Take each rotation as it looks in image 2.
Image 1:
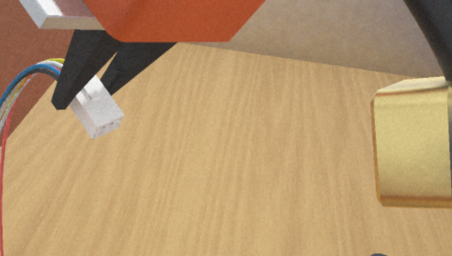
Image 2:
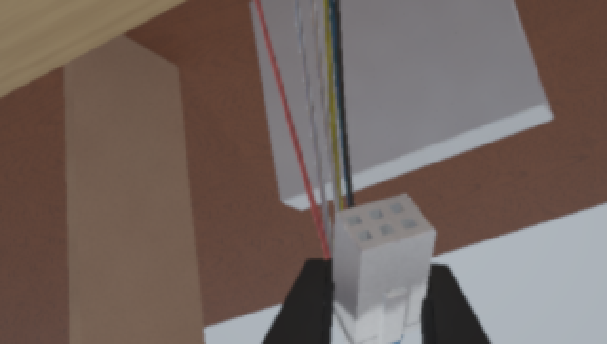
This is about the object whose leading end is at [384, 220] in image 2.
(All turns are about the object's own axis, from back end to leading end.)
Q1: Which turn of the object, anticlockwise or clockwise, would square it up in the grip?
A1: clockwise

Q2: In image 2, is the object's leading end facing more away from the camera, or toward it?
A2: toward
